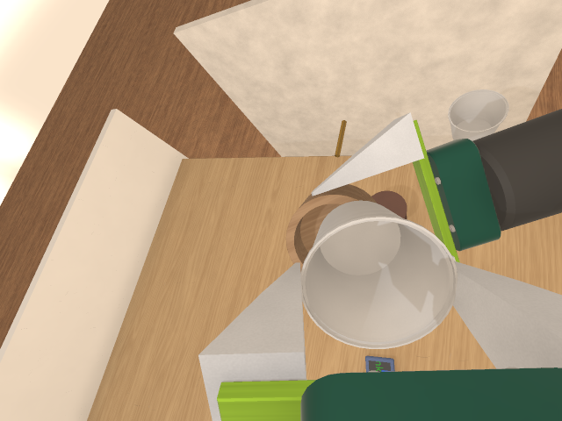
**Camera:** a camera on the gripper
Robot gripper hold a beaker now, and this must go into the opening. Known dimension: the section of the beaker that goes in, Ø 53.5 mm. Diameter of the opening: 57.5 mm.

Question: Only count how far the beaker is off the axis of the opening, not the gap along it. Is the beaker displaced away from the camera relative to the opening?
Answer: No
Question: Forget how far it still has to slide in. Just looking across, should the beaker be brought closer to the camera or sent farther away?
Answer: farther away
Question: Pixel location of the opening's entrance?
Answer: (334, 243)
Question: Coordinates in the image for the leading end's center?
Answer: (358, 239)
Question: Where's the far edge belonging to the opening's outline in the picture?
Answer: (329, 280)
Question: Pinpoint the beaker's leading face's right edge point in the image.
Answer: (401, 243)
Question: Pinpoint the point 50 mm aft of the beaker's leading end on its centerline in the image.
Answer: (373, 282)
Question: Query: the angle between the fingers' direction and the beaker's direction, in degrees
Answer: 5 deg
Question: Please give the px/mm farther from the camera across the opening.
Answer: 1.3
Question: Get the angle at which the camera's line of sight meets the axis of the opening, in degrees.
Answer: 23 deg
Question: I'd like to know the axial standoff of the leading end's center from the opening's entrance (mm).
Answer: 5 mm
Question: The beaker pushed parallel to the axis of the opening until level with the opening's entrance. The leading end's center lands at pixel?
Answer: (358, 236)
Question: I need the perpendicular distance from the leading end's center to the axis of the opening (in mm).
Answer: 17 mm
